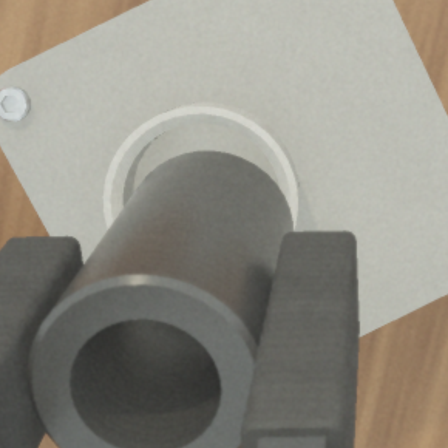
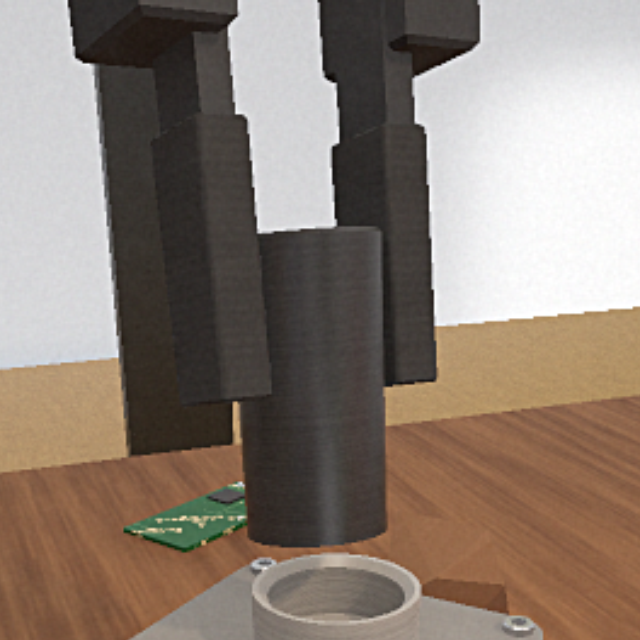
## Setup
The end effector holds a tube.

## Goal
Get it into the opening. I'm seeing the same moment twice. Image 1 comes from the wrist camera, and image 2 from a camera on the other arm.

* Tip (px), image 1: (210, 230)
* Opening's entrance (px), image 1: (201, 202)
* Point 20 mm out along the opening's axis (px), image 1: (186, 223)
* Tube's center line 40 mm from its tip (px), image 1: (162, 346)
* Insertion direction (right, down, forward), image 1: [-0.07, -0.14, 0.99]
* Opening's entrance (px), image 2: (335, 586)
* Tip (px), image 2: (317, 531)
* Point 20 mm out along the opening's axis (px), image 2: (337, 483)
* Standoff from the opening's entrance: 10.7 mm
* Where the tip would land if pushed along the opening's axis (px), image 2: (316, 584)
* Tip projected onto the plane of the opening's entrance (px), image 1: (216, 219)
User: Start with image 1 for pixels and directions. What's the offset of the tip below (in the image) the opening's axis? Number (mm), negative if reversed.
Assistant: 2.7
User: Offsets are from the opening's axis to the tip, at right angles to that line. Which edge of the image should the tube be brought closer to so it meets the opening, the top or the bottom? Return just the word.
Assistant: top
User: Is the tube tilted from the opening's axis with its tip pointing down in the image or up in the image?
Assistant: Up
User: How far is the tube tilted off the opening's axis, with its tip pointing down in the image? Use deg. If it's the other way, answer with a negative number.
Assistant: -10
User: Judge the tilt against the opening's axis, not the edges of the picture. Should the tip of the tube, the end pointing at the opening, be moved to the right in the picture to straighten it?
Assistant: No
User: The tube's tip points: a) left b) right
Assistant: b
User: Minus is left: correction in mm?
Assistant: -2.5 mm
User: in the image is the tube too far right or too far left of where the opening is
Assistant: too far right
